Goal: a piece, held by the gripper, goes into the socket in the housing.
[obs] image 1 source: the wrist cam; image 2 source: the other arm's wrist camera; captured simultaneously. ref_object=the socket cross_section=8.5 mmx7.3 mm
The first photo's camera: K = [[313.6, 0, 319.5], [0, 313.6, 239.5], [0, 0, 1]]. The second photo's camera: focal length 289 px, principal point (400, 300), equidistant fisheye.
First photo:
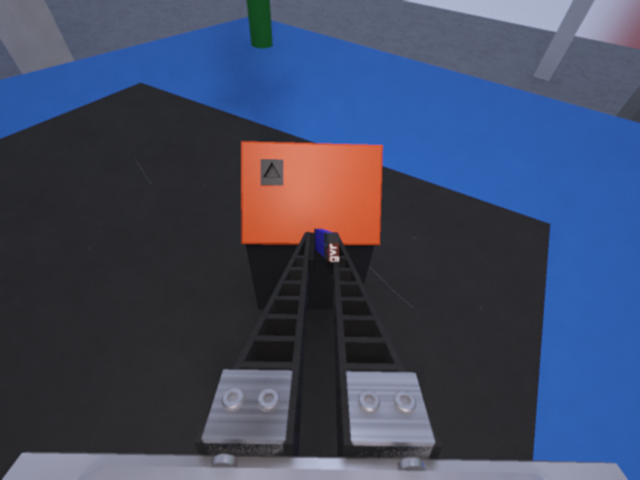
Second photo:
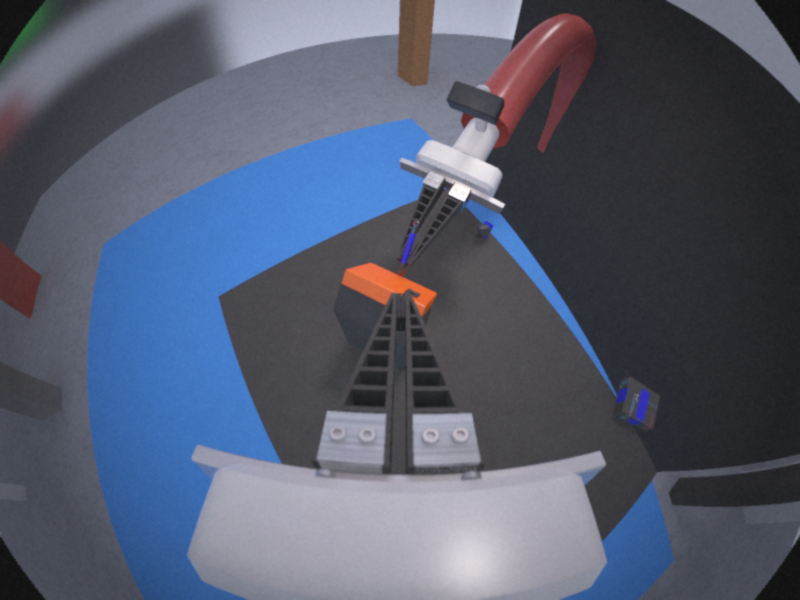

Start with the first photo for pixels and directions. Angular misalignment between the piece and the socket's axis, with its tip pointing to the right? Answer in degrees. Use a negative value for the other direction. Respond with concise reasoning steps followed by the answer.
Tip at (316, 237)
50 mm back along its center line: (331, 246)
If it were straight, that would be at (322, 247)
The difference has a component of 9.3 px to the right
At about 2.62 px/mm, that's 9.3 / 2.62 = 3.5 mm
Its back end leans asin(3.5 / 50) = 4° that way, so its tip points to the left
So: -4
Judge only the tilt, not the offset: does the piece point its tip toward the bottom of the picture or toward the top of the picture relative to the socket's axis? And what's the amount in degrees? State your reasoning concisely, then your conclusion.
Tip at (316, 237)
50 mm back along its center line: (331, 246)
If it were straight, that would be at (322, 247)
The difference has a component of 0.7 px toward the top of the picture
At about 2.61 px/mm, that's 0.7 / 2.61 = 0.3 mm
Its back end leans asin(0.3 / 50) = 0° that way
So: 0°
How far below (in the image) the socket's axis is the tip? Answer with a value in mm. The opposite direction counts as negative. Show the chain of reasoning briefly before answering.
Tip at (316, 237), socket at (271, 172)
Gap along the axis ≈ 0.4 mm
Pushed straight in, it lands at (316, 237)
Its miss has a component of 64.9 px toward the bottom of the picture
Scale that way ≈ 1.89 px/mm
Offset = 64.9 / 1.89 = 34.3 mm
So: 34.3
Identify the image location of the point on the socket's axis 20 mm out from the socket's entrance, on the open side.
(267, 166)
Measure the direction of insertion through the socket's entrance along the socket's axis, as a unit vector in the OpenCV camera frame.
[-0.06, -0.09, 0.99]
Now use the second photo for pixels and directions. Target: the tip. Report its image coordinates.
(400, 275)
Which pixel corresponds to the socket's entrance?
(412, 292)
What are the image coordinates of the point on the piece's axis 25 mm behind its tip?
(407, 251)
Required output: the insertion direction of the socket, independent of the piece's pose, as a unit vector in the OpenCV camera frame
[-0.36, 0.88, 0.32]
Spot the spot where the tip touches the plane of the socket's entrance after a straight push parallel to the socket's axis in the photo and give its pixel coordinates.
(400, 275)
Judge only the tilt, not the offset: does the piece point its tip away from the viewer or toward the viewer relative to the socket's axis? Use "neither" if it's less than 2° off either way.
neither
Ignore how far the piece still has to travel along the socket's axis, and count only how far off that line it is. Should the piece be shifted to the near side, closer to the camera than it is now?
Yes
